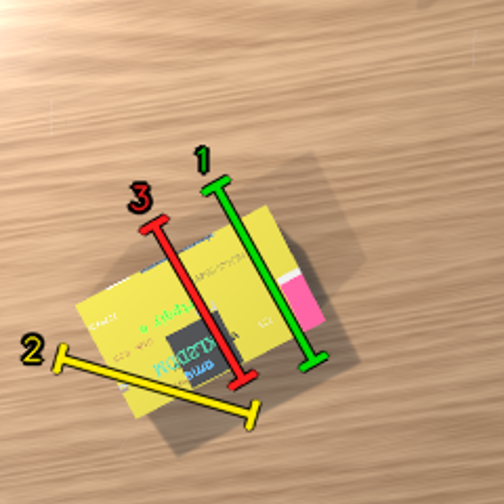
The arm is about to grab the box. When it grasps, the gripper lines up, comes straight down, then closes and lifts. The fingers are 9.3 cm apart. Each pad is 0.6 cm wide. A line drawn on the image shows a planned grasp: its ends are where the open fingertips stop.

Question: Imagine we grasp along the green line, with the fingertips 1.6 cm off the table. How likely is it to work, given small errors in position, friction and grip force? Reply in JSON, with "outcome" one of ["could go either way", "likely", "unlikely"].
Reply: {"outcome": "likely"}
